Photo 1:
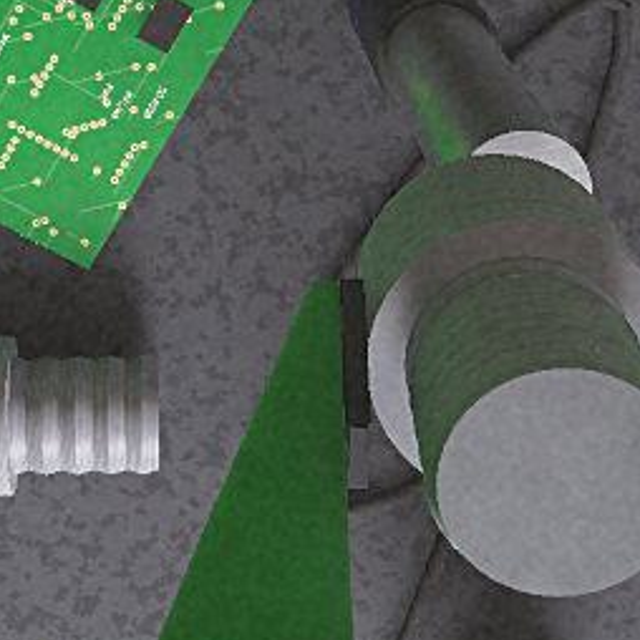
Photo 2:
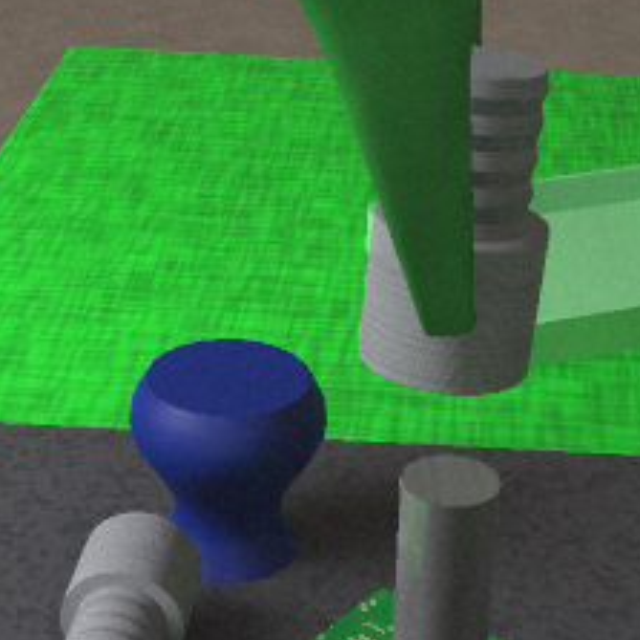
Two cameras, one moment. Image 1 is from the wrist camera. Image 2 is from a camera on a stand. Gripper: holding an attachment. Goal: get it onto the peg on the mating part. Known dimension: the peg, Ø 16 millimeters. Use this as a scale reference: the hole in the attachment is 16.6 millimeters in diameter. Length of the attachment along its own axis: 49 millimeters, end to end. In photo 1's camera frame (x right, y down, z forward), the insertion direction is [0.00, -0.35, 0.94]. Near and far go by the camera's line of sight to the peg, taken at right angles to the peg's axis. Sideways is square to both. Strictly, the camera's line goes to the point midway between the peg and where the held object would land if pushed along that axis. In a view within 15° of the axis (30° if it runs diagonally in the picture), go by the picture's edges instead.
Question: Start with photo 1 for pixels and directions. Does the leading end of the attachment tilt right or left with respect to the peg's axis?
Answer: right
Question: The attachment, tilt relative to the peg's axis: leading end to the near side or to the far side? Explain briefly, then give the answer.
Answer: Leading end at [489, 280]
30 mm back along its center line: [528, 388]
If it were straight, that would be at [551, 410]
The difference has a component of 29.3 px to the near side
At about 10.21 px/mm, that's 29.3 / 10.21 = 2.9 mm
Its back end leans asin(2.9 / 30) = 6° that way, so its leading end points to the far side
Answer: far side
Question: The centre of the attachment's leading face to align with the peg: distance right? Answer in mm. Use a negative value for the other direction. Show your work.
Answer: Leading end at [489, 280], peg at [521, 197]
Gap along the axis ≈ 18.3 mm
Pushed straight on, it lands at [460, 220]
Its miss has a component of 64.2 px left
Scale that way ≈ 8.91 px/mm
Offset = 64.2 / 8.91 = 7.2 mm
Answer: +7.2
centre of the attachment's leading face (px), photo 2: [442, 359]
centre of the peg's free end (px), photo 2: [450, 480]
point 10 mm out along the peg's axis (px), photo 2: [454, 426]
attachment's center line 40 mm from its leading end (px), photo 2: [475, 121]
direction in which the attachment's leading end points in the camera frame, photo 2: [-0.09, 0.92, 0.37]
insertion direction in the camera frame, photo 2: [-0.01, 0.90, 0.43]
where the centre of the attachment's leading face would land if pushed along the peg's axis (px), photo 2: [436, 457]
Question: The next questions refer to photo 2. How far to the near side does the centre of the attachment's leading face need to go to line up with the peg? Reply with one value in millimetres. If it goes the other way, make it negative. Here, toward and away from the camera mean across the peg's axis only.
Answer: +6.8
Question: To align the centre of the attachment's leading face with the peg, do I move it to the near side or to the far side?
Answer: near side
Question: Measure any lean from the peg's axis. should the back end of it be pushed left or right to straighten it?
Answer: left
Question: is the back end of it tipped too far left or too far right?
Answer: right
